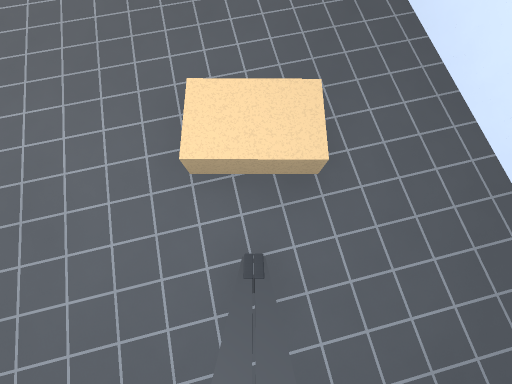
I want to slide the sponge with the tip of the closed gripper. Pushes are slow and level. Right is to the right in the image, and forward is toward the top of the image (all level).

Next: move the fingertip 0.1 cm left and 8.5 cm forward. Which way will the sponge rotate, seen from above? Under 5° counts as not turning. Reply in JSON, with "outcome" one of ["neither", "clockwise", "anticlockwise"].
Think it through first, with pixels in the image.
The push goes from (253, 261) to (252, 142).
In the image, it goes mostly up.
The center of mass is at (254, 127).
The push's line passes through the center of mass.
Pushing up, through the center of mass, slides it with almost no turn.
Answer: {"outcome": "neither"}
